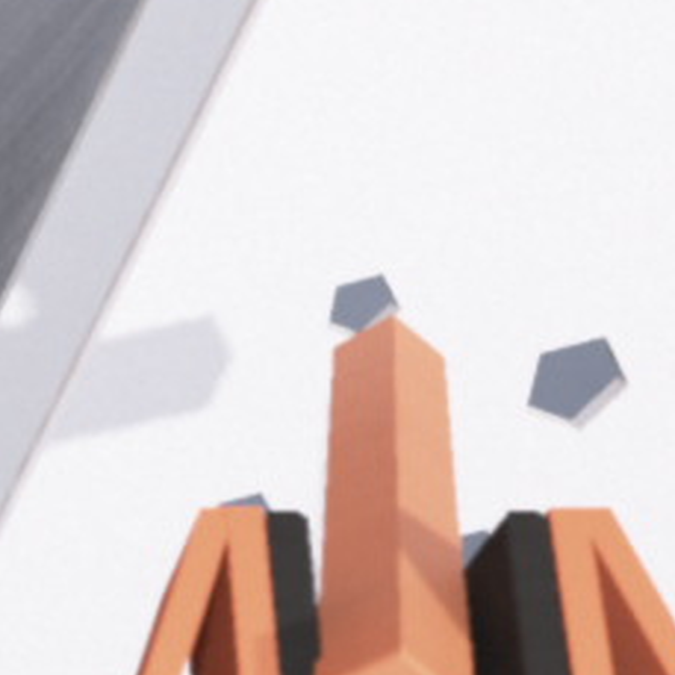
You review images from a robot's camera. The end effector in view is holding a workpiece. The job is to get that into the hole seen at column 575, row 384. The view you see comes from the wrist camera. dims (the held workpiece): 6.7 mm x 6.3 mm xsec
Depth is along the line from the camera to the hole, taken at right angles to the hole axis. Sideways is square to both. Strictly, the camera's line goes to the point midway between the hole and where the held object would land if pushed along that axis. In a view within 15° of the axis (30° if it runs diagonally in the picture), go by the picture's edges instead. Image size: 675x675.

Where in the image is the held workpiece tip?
(386, 367)
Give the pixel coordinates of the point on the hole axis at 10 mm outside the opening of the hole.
(636, 454)
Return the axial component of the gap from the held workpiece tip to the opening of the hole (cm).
0.84
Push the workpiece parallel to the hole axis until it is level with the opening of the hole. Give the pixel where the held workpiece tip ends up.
(346, 311)
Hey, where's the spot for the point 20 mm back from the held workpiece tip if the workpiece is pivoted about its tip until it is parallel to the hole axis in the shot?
(499, 528)
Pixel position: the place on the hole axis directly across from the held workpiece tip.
(625, 442)
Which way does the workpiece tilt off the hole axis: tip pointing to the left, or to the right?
right
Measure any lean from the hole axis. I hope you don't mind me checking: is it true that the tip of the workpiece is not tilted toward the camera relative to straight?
Yes
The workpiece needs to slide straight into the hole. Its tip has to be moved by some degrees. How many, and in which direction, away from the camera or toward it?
16 degrees, toward the camera.
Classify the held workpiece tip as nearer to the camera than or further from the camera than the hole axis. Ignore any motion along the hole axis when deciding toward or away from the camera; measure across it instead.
nearer
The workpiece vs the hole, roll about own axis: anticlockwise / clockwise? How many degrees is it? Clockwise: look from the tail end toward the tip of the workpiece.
21° anticlockwise
